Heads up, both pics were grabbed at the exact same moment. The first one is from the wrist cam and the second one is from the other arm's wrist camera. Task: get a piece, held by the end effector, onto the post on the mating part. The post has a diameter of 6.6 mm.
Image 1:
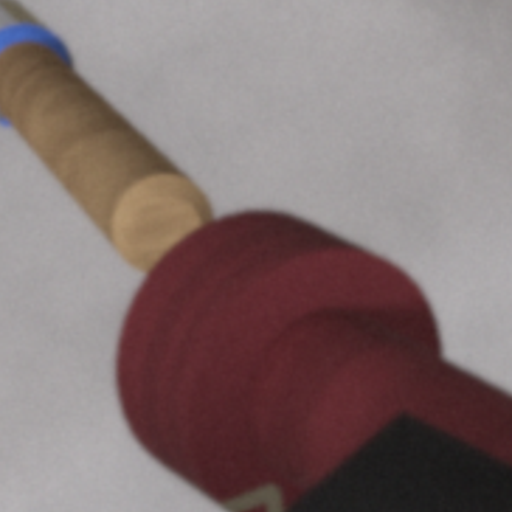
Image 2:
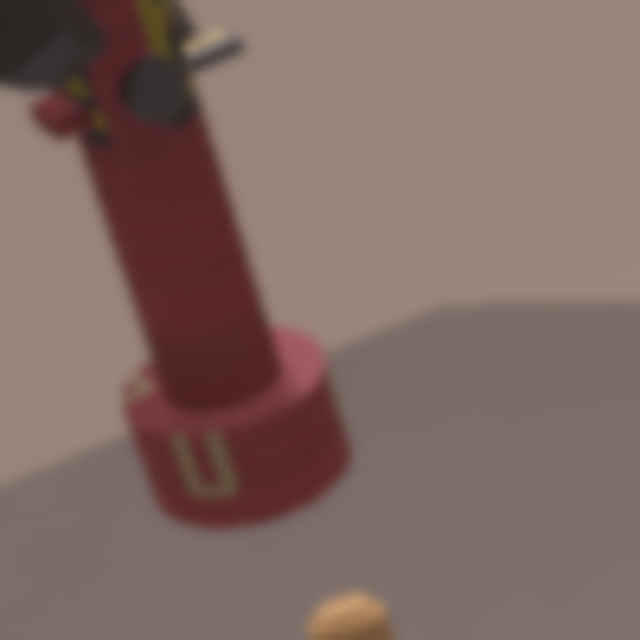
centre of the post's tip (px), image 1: [168, 229]
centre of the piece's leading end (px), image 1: [239, 344]
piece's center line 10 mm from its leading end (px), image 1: [331, 399]
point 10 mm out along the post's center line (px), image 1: [208, 272]
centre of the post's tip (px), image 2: [341, 606]
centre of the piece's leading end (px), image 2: [254, 475]
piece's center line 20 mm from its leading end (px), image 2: [181, 251]
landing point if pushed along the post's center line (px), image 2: [305, 624]
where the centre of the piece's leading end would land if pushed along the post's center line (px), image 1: [185, 284]
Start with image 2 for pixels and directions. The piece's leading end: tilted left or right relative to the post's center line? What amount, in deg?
1° left
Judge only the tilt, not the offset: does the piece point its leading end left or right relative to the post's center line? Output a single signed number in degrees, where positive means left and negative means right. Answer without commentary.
+1
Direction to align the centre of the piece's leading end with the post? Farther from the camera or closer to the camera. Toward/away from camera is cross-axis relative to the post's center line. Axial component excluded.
farther
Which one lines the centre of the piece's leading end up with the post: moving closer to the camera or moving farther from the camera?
farther
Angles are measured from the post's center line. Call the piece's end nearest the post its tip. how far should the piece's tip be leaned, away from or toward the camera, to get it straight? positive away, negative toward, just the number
-15°
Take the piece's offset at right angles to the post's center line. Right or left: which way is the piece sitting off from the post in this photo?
left
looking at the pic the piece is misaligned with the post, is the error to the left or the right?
to the left
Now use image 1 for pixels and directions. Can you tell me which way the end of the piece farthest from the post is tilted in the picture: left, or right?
Right
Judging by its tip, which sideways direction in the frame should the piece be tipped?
Right
